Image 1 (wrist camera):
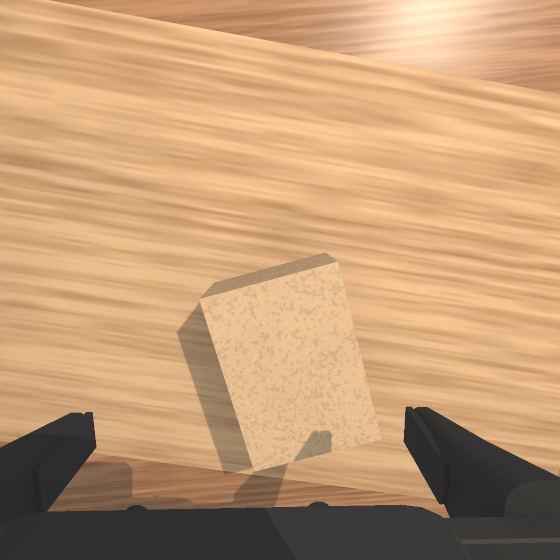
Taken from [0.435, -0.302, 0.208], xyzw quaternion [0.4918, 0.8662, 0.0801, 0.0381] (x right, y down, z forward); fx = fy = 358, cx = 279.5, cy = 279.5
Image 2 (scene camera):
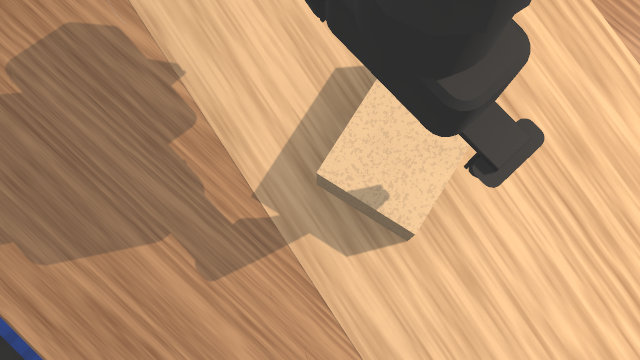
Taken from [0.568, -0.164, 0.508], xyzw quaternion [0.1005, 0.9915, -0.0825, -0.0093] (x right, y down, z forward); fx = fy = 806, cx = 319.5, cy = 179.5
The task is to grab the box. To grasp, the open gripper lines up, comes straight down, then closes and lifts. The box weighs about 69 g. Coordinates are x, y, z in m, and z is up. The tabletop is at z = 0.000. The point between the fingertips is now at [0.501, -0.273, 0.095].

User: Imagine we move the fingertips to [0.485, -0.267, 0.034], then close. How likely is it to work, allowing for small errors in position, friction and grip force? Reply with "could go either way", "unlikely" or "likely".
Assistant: likely
